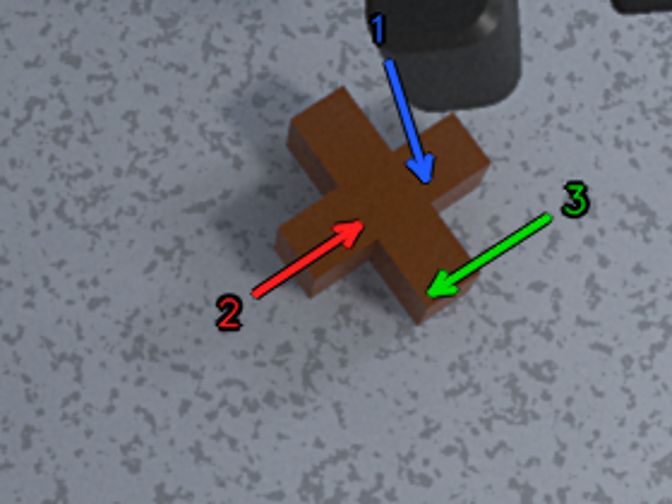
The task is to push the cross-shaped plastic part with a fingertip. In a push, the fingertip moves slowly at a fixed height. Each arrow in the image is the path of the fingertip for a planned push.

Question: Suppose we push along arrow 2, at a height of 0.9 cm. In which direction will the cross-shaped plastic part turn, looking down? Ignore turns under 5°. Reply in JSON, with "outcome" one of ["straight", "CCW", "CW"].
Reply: {"outcome": "straight"}
